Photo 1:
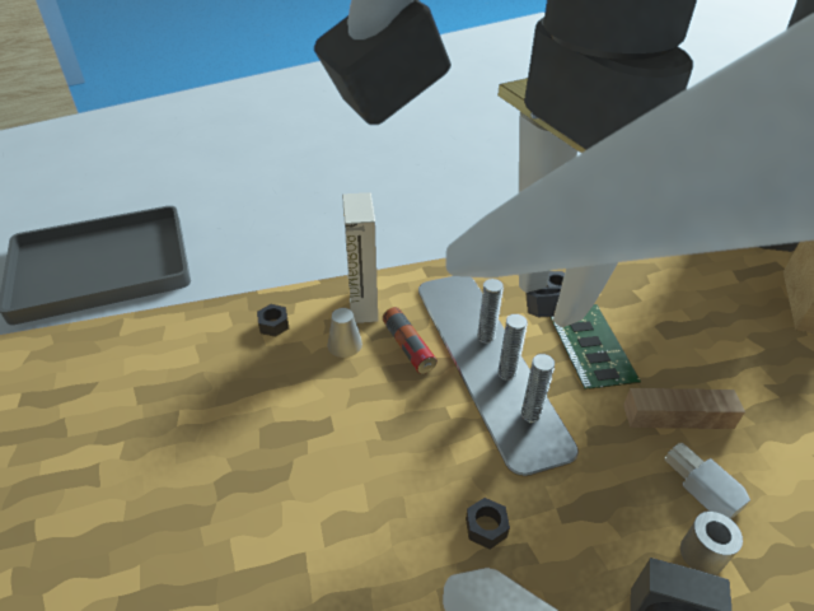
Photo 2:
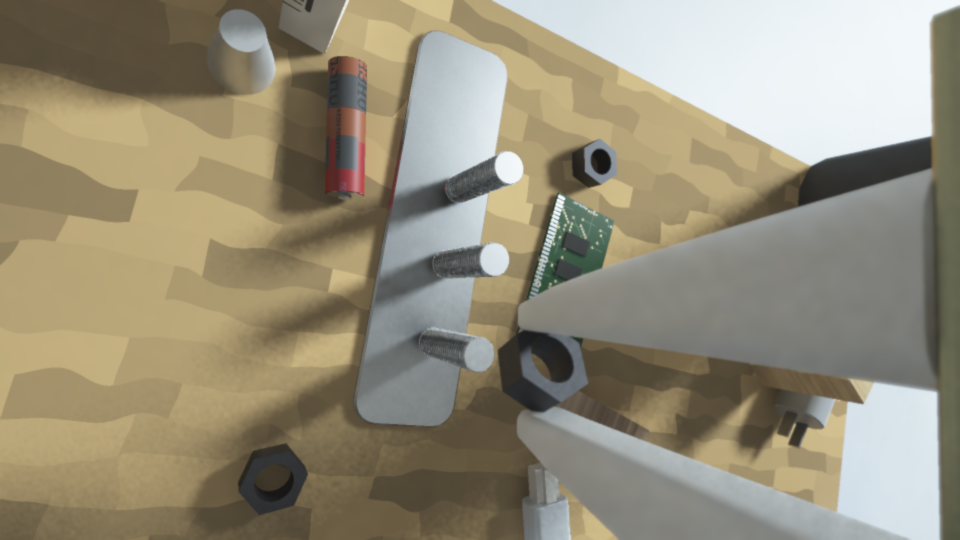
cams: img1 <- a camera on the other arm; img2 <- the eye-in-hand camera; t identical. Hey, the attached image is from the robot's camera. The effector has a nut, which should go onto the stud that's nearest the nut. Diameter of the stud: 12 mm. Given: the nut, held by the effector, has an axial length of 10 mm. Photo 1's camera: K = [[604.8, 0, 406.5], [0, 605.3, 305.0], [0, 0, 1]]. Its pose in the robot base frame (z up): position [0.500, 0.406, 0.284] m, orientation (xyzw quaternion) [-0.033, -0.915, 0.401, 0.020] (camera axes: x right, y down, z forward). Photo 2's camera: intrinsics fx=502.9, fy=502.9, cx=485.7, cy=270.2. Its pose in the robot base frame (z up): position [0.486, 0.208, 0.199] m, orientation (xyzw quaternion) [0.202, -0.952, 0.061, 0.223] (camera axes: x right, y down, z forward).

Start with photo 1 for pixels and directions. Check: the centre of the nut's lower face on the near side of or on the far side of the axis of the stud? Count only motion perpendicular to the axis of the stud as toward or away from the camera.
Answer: near side
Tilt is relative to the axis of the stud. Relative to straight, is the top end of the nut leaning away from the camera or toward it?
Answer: It leans 26 degrees away from the camera.
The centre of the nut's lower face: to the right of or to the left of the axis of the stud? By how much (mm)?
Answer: left, 2.2 mm
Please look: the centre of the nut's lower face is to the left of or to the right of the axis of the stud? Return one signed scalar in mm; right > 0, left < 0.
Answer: -2.2
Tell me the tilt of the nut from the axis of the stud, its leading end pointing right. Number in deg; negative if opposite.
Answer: 18
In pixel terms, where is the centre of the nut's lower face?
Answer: (551, 311)
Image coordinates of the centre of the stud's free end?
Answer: (543, 362)
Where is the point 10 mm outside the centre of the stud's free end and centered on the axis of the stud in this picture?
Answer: (546, 348)
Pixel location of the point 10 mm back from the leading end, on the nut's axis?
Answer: (549, 291)
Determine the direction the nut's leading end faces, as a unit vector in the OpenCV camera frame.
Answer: [0.14, 0.97, 0.22]
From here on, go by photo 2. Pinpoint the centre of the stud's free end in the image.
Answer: (479, 355)
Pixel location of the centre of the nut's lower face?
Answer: (530, 374)
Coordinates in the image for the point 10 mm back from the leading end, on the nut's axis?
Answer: (552, 359)
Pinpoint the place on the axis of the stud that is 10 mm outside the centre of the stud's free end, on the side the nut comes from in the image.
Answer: (493, 359)
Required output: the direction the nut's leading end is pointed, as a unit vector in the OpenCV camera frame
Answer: [-0.47, 0.53, 0.71]
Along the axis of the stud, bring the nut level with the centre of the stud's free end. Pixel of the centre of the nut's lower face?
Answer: (470, 356)
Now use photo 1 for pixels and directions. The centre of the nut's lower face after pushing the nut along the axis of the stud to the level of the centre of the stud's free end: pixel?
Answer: (538, 364)
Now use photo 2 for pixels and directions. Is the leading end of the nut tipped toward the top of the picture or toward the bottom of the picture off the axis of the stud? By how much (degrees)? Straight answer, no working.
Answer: down, 31 degrees
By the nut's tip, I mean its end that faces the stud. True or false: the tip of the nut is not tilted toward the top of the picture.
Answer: True
